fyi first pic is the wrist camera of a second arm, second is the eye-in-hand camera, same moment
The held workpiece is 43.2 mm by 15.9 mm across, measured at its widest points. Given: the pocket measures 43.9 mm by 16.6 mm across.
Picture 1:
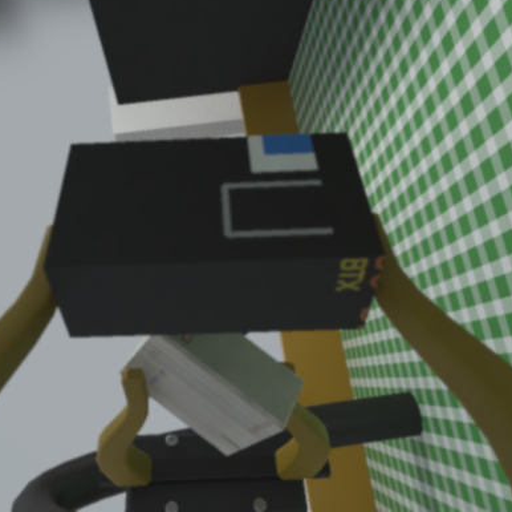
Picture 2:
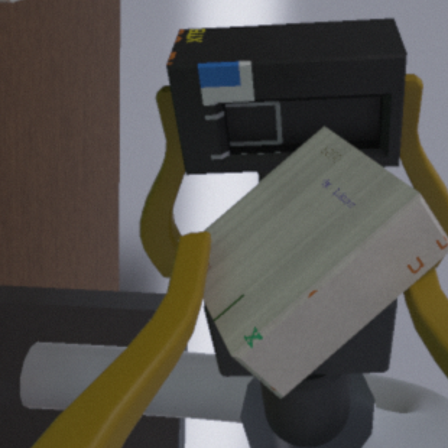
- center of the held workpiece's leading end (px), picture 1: [232, 356]
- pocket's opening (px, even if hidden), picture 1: [196, 282]
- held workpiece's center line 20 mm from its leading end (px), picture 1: [206, 376]
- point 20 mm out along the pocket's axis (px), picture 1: [199, 327]
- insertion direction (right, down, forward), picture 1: [-0.05, -0.71, -0.71]
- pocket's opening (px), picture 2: [303, 130]
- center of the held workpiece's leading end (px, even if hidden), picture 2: [269, 209]
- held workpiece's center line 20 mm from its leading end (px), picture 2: [304, 249]
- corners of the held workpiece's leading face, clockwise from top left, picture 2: [183, 249], [321, 130], [350, 171], [220, 284]
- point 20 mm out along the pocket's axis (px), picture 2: [305, 171]
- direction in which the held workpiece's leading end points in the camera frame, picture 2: [-0.37, -0.40, 0.84]
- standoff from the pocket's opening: 35.4 mm
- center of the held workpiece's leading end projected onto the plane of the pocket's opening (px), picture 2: [273, 131]
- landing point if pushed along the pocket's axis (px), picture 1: [233, 280]

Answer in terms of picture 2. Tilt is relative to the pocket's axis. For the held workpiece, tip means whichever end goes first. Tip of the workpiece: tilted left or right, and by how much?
Left by 23°

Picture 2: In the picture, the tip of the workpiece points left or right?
left

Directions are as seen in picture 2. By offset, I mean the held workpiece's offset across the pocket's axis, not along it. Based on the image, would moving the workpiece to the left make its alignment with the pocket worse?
Yes

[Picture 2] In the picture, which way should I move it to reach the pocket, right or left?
right

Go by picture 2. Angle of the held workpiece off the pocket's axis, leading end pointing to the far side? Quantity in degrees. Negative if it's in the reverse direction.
11

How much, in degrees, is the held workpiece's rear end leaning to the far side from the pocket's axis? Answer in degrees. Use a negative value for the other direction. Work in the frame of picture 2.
-11

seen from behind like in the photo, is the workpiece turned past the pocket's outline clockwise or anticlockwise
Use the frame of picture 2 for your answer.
anticlockwise

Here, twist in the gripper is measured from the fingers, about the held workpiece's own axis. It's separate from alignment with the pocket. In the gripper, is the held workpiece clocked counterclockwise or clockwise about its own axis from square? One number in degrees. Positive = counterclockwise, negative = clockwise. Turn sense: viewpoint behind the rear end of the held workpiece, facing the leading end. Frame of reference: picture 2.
33
